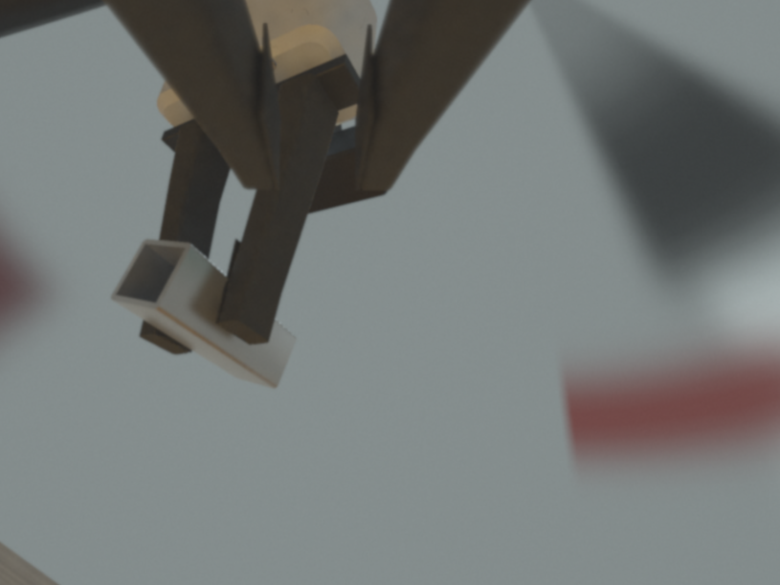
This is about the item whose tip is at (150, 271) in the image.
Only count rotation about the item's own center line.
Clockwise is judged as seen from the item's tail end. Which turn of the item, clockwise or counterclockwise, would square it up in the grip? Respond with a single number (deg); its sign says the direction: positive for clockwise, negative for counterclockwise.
15
